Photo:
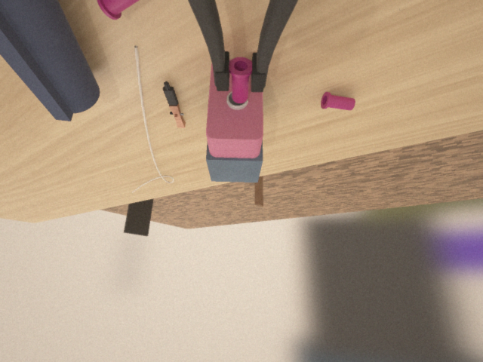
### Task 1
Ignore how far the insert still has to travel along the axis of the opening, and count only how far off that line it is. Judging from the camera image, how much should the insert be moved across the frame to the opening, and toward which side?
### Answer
1.7 mm toward the left
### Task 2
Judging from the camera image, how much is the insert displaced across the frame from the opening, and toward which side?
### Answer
1.7 mm toward the right
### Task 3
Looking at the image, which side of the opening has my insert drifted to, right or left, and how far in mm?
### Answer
Right, 1.7 mm
